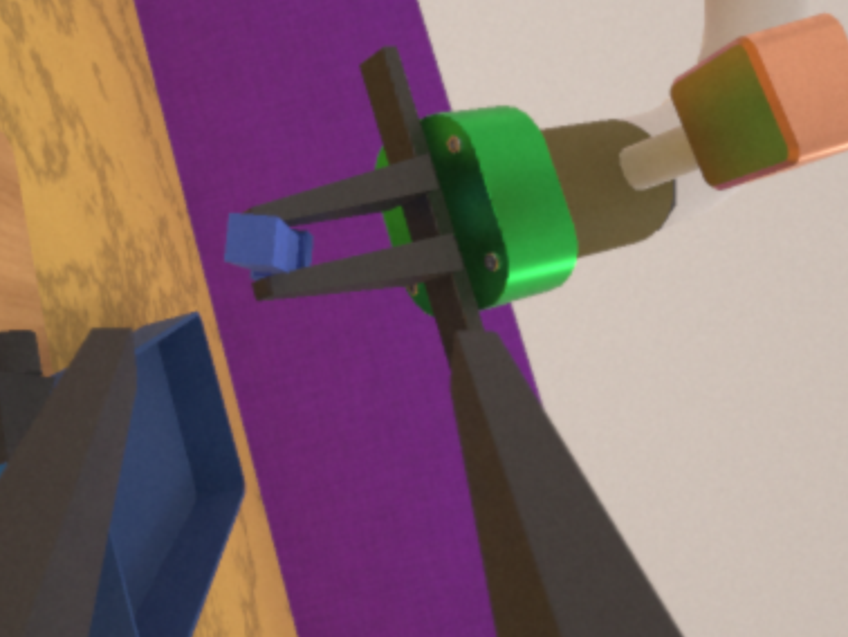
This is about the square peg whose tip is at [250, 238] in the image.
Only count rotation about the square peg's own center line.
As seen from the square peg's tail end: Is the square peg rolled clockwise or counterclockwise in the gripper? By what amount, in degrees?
20.4° counterclockwise
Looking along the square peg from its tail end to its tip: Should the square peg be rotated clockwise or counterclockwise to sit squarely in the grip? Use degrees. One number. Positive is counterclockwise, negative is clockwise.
-20.4
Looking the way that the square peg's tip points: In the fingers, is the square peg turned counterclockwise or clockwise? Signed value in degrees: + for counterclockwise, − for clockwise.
+20.4
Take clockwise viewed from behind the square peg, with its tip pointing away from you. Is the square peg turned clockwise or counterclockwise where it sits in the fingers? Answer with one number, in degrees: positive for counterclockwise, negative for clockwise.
+20.4
